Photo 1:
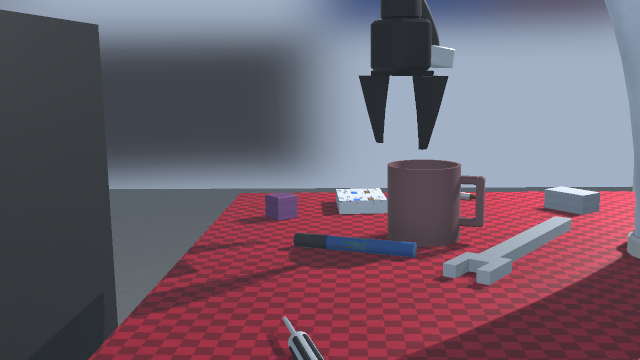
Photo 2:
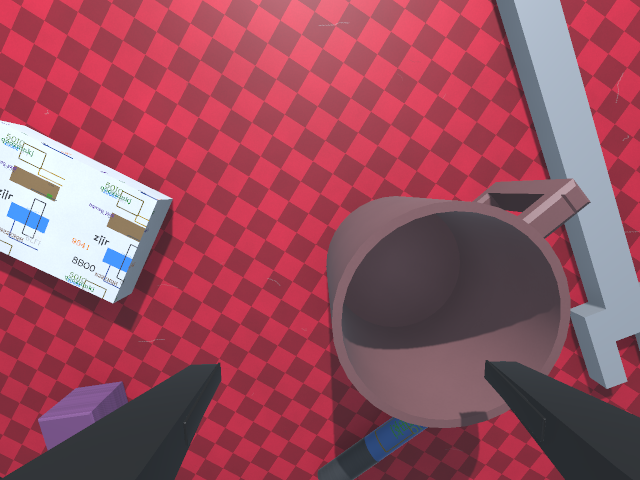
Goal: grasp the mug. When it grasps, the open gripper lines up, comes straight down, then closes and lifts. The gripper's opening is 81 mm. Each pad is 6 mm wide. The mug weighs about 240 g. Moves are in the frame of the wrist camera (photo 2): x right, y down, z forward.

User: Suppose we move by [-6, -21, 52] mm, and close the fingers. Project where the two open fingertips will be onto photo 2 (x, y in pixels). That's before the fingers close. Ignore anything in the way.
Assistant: [241, 282] and [415, 280]

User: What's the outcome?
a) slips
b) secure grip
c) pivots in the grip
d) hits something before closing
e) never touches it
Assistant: b
